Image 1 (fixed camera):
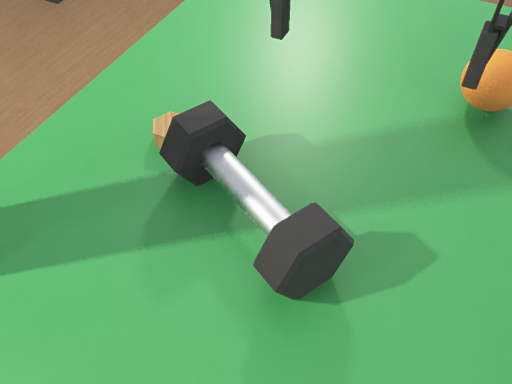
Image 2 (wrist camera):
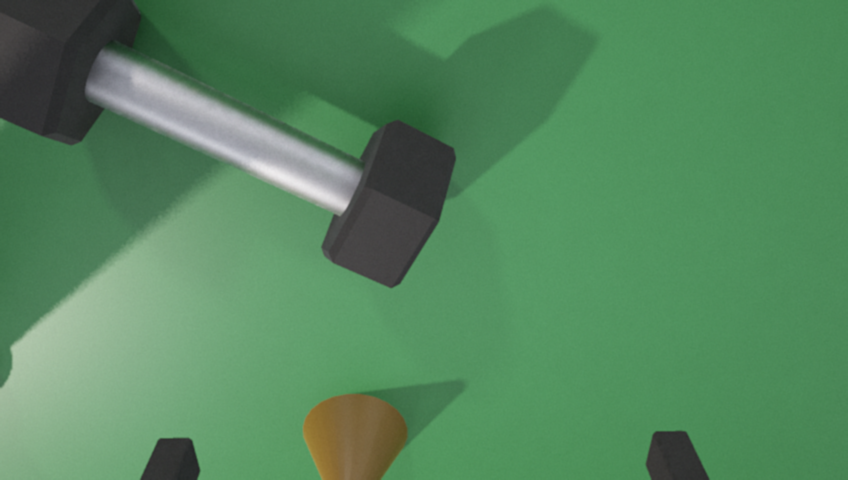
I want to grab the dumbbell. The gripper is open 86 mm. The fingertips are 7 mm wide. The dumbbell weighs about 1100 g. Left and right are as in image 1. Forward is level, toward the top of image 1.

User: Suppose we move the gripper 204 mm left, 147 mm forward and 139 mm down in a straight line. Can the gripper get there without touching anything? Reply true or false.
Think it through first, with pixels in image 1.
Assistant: Path of the gripper's tip: (369, 57) to (86, 95)
Height above the table: 176 mm to 37 mm
Nothing is in the way.
Answer: true
